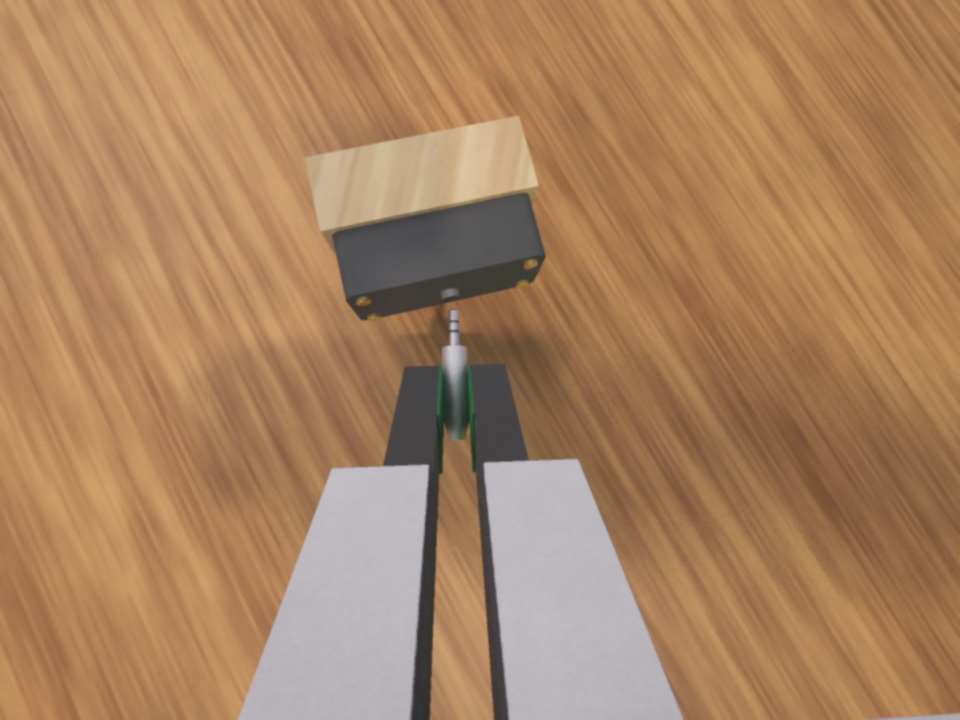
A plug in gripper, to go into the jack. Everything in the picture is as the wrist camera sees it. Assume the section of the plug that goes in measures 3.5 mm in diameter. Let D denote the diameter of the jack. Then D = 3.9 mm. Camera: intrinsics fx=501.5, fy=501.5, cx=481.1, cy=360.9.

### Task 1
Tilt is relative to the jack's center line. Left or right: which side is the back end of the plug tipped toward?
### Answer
Left
